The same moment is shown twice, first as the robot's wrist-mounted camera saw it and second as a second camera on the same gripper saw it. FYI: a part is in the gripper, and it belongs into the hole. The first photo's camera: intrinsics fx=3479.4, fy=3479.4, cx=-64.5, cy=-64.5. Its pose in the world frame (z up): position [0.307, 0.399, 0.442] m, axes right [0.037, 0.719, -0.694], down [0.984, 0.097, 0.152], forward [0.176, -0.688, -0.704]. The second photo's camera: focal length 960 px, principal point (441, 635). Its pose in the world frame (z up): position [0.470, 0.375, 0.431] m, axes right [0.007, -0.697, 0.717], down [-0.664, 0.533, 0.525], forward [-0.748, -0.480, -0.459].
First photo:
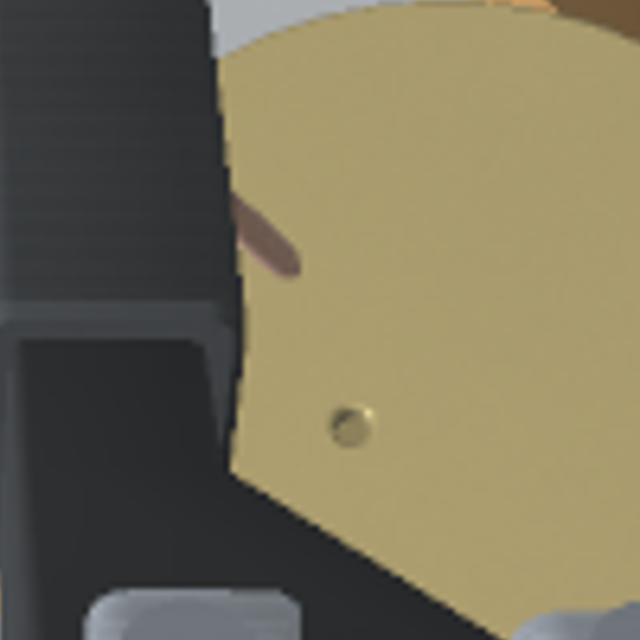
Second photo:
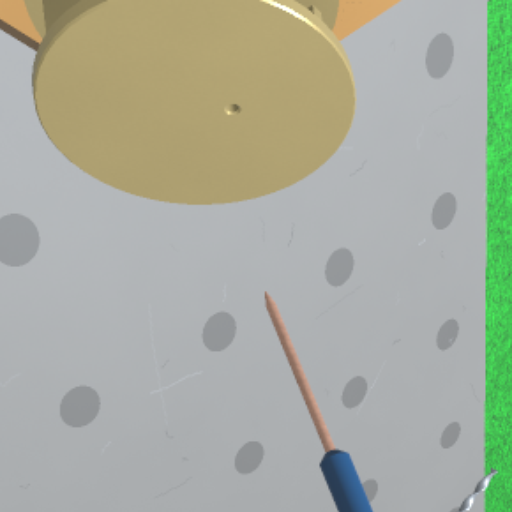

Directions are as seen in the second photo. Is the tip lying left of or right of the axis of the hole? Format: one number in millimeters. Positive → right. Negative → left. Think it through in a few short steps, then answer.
Tip at (265, 291), hole at (232, 109)
Gap along the axis ≈ 43.7 mm
Pushed straight in, it lands at (238, 101)
Its miss has a component of 6.5 px right
Scale that way ≈ 4.69 px/mm
Offset = 6.5 / 4.69 = 1.4 mm
=> 1.4

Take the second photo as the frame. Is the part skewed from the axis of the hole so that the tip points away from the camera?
yes

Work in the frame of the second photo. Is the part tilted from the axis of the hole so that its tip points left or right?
left

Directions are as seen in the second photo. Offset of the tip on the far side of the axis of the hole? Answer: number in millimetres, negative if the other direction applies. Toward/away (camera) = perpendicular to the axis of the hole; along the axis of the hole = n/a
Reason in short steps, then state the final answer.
The second photo: tip at (265, 291), hole at (232, 109)
The first photo: tip at (297, 274), hole at (351, 424)
Let g be the gap along the axis, d the offset away from the second photo's camera, and s the offset to the right in the second photo
s ≈ 1.4 mm
In the second photo it looks 33.5 mm out along the axis: 0.8 g + 0.6 d = 33.5
In the first photo it looks 9.8 mm out along the axis: 0.27 g + 0.95 d + 0.17 s = 9.8
Solving: g = 43.6 mm, d = -2.3 mm
=> -2.3
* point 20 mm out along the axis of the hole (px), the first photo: (338, 347)
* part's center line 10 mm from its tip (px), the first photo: (249, 229)
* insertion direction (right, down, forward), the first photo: [0.15, 0.40, 0.91]
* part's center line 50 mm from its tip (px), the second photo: (353, 506)
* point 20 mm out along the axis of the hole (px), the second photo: (244, 194)
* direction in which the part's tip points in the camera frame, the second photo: [-0.38, -0.92, 0.12]
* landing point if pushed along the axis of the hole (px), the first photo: (332, 454)

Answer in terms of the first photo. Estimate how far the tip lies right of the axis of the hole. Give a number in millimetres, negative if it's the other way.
-1.8

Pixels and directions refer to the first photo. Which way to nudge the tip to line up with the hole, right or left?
right
